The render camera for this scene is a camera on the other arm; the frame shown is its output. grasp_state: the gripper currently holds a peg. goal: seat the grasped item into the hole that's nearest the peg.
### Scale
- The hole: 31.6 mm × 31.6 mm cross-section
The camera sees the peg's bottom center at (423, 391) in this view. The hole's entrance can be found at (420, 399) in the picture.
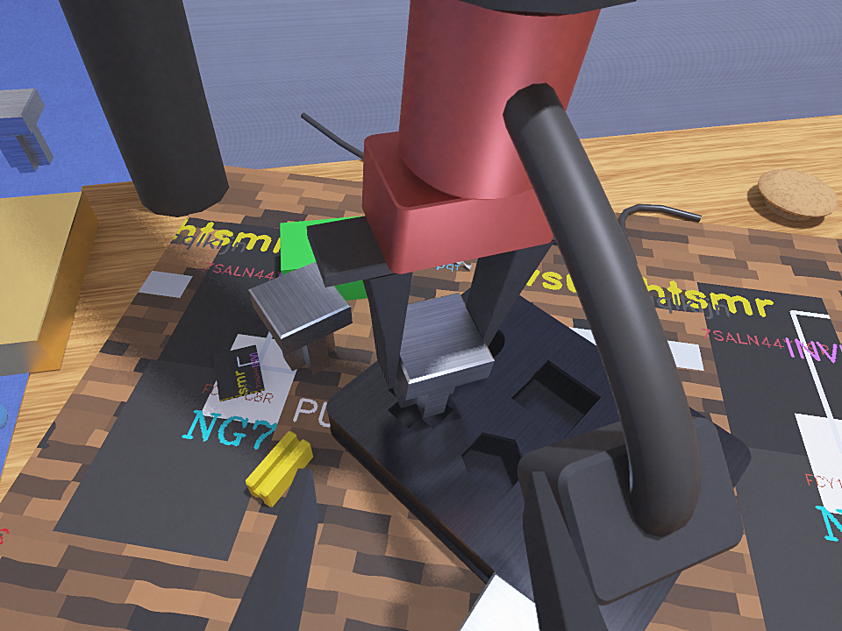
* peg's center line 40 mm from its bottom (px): (433, 345)
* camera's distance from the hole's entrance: 29.2 cm
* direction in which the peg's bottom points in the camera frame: [-0.11, 0.61, 0.79]
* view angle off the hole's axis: 32°
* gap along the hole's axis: 6 mm
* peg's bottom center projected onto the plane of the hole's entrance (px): (422, 397)
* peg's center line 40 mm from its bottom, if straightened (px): (426, 341)
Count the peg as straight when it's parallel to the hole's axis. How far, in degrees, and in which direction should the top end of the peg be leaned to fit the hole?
4° to the left
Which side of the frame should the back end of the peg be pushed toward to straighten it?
Left
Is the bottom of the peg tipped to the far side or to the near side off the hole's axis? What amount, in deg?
far side, 3°
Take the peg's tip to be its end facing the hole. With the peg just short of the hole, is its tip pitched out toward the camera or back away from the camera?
Back away from the camera
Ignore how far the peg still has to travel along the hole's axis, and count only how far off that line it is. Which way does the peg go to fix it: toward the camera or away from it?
Toward the camera, 2 mm.
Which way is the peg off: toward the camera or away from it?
Away from the camera, 2 mm.
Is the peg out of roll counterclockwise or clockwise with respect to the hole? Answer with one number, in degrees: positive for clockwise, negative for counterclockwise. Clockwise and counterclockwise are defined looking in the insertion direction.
25
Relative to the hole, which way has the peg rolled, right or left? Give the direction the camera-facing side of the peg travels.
left
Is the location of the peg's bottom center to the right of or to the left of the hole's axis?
right
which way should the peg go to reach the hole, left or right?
left
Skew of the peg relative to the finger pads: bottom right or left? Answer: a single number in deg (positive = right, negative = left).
0
